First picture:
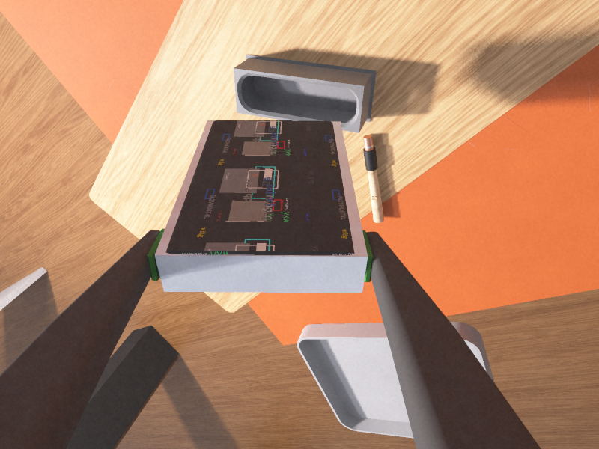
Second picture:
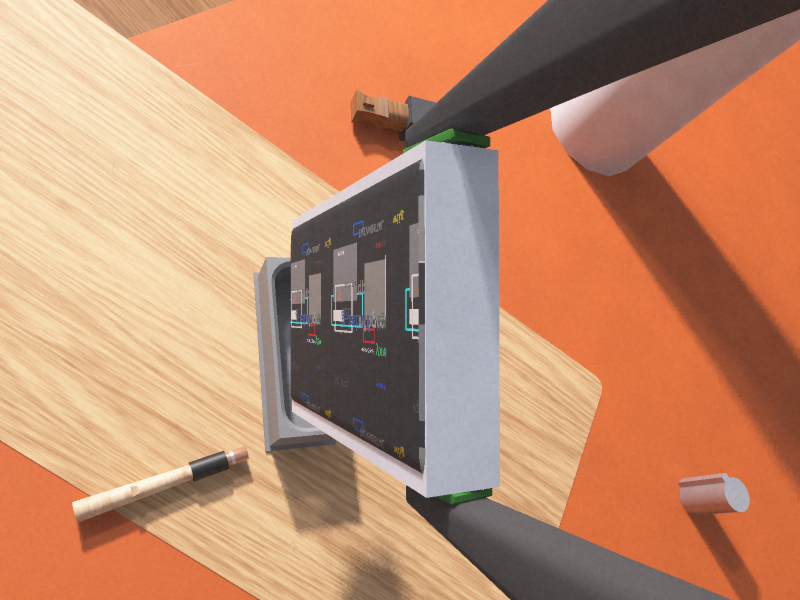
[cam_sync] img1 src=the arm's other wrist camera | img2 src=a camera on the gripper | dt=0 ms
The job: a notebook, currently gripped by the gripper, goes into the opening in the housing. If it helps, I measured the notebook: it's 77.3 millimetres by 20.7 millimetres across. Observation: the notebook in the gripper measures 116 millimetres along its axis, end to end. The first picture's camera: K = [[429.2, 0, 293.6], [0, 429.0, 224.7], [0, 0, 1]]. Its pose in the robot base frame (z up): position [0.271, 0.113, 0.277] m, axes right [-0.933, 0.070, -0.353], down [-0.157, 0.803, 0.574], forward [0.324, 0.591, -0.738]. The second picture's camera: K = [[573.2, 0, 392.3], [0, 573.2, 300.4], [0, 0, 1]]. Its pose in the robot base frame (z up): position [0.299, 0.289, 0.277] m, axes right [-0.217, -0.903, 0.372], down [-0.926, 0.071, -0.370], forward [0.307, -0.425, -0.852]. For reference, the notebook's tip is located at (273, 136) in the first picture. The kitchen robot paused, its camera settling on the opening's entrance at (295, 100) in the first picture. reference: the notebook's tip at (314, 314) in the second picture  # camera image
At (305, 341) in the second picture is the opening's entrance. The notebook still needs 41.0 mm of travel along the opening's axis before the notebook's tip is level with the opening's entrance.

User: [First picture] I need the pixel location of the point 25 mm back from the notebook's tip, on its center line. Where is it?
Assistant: (271, 156)
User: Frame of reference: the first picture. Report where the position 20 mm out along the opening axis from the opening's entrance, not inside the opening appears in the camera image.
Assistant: (284, 112)
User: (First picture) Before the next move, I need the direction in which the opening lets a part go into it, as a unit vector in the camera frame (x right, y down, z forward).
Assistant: [0.35, -0.57, 0.74]
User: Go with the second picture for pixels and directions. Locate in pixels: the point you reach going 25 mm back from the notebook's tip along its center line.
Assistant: (334, 314)
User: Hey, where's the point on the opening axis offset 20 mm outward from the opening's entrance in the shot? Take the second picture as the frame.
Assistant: (315, 327)
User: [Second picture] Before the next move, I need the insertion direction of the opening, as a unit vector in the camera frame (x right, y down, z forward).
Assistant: [-0.37, 0.37, 0.85]
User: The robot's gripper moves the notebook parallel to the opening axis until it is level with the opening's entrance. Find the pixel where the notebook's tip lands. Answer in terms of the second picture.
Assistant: (292, 344)
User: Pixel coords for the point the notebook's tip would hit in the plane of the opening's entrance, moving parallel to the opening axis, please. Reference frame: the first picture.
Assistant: (297, 109)
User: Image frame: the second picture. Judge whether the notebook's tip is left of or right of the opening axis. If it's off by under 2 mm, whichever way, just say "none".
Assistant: Left
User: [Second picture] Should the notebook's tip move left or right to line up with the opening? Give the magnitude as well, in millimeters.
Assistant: 5.9 mm right
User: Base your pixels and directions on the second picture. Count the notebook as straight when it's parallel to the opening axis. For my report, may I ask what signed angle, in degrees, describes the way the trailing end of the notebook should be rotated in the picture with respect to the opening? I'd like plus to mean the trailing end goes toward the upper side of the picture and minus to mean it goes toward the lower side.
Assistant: +20°
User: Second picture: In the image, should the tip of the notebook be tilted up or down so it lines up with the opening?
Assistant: down
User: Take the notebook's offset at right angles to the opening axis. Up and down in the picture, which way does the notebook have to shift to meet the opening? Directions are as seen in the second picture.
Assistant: Up
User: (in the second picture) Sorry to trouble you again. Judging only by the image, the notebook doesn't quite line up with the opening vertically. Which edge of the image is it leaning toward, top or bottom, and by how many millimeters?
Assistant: Bottom, 2.4 mm
